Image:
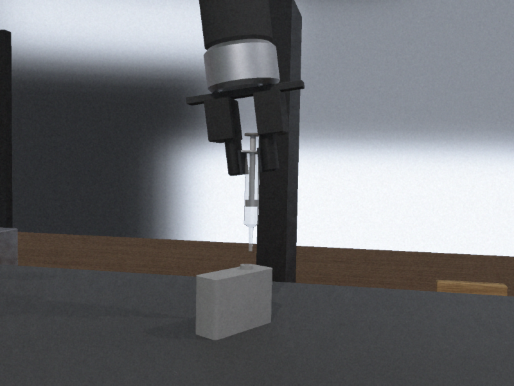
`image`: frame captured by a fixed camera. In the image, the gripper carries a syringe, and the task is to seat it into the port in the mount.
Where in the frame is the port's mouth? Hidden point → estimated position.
(246, 264)

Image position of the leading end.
(250, 251)

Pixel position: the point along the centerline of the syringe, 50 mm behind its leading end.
(251, 192)

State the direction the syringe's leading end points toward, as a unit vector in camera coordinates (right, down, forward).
[-0.02, 1.00, -0.03]

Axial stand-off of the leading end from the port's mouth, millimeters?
11.1 mm
